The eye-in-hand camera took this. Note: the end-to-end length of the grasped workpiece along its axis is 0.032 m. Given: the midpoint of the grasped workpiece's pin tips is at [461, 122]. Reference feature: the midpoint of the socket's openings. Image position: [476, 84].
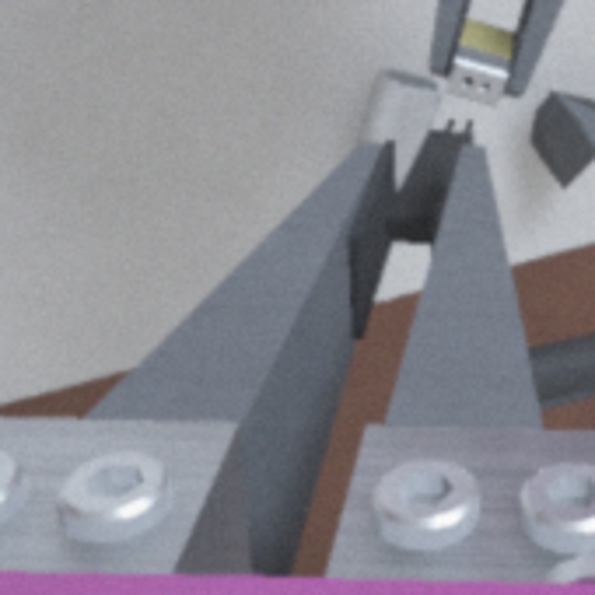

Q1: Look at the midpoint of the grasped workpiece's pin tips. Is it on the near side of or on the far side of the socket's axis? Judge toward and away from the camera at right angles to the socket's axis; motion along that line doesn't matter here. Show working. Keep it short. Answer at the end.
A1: Tip at [461, 122], socket at [476, 84]
Gap along the axis ≈ 13.3 mm
Pushed straight in, it lands at [468, 90]
Its miss has a component of 8.6 px to the far side
Scale that way ≈ 6.43 px/mm
Offset = 8.6 / 6.43 = 1.3 mm
Answer: Far side
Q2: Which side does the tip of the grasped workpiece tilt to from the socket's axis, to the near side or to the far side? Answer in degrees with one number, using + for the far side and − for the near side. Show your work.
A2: If it were straight, the grasped workpiece would be seen about 21° from end-on
It's seen about 25° from end-on
Its back end leans 25 - 21 = 4° to the far side, so its tip points to the near side
Answer: -4
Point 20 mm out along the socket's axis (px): [465, 131]
